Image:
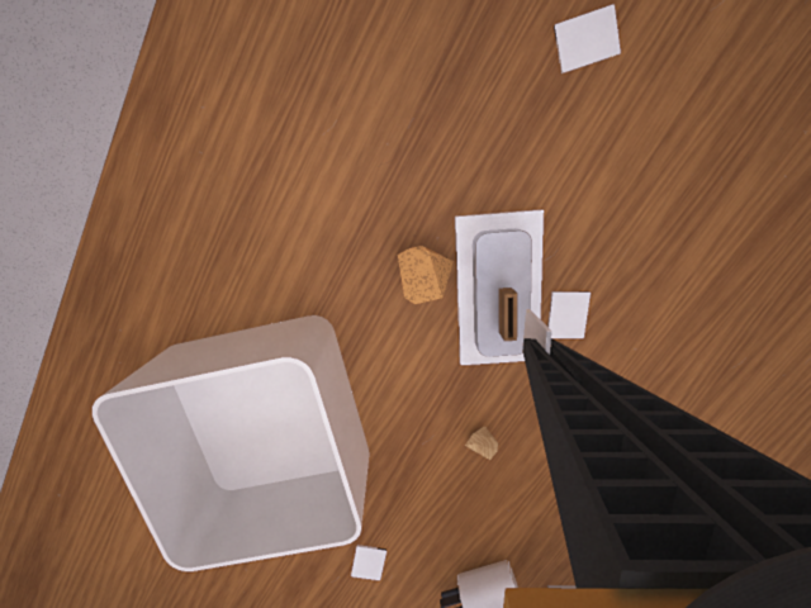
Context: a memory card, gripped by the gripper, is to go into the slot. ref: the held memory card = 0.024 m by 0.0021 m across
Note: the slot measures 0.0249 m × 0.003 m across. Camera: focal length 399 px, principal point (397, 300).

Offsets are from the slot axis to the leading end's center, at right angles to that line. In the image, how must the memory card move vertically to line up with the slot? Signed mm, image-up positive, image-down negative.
-3 mm
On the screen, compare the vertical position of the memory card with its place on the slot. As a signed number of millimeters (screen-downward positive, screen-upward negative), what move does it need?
+3 mm
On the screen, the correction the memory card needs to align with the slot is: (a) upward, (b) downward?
(b) downward
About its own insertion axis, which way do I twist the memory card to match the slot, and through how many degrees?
Counterclockwise, through 4 degrees.
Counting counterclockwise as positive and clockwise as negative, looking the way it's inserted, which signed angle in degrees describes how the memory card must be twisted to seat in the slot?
4°
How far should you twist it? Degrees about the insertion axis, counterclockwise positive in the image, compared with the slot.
+4
